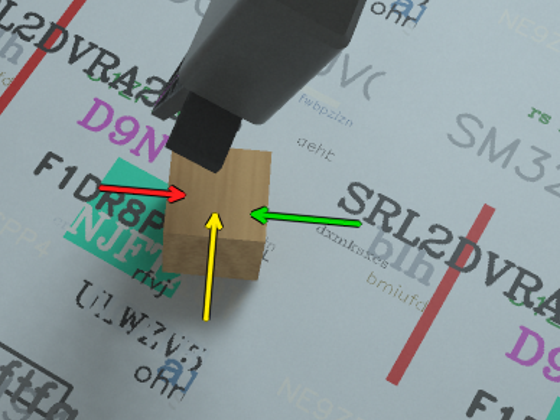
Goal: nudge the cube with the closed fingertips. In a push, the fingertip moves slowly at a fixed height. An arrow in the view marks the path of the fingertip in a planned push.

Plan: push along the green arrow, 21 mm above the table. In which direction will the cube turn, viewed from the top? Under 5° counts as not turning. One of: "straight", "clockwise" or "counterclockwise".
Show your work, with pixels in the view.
The push goes from (358, 223) to (253, 214).
In the view, it goes mostly left.
The center of mass is at (215, 212).
The push's line passes through the center of mass.
Pushing left, through the center of mass, slides it with almost no turn.
Answer: straight
